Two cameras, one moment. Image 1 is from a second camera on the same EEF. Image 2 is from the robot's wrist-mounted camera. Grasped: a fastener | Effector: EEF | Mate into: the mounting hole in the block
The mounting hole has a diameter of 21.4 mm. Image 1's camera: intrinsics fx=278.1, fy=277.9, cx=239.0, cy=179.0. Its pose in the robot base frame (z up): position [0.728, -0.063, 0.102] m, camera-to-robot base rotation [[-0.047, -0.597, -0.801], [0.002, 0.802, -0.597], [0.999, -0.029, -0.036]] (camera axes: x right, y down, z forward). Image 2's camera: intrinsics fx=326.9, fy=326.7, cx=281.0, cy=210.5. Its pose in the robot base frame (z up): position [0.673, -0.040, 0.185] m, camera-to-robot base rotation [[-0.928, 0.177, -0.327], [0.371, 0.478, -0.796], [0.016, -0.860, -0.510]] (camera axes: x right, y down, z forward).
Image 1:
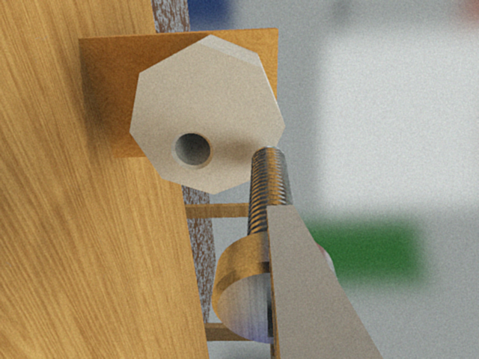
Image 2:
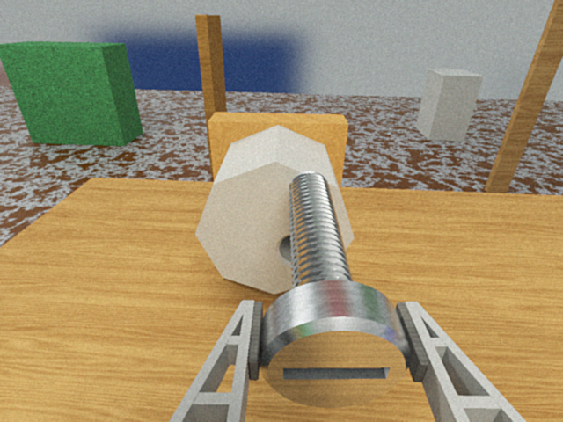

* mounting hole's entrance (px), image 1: [192, 151]
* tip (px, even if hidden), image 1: [268, 160]
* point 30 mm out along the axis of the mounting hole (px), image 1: [182, 176]
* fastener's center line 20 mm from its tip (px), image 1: [269, 178]
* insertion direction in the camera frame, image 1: [0.02, -0.51, 0.86]
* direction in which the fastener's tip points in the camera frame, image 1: [0.07, -0.53, 0.85]
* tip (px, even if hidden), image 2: [308, 188]
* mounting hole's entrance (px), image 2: [297, 250]
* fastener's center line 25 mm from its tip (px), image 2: [312, 217]
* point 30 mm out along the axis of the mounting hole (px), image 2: [299, 287]
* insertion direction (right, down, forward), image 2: [0.02, -0.51, 0.86]
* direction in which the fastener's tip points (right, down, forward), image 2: [0.00, -0.55, 0.83]
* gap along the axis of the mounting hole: 9 mm
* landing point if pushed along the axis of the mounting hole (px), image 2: [307, 180]
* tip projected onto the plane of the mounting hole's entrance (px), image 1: [267, 153]

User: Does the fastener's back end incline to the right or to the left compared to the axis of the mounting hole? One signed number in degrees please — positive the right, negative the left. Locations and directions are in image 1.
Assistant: -2.7

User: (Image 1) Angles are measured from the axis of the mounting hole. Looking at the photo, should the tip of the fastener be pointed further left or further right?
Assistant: It should be pointed further left.

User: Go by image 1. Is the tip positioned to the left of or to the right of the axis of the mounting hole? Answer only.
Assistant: right

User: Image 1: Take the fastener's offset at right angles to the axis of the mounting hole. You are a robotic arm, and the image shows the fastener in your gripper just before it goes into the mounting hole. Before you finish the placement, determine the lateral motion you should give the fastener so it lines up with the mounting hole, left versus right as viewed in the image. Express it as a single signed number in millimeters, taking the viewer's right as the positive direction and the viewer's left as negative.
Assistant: -45 mm

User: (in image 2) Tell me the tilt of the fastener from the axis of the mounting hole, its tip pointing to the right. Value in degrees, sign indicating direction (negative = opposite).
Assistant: -0.8

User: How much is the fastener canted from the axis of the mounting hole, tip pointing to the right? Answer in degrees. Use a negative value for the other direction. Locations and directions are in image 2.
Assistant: -0.8
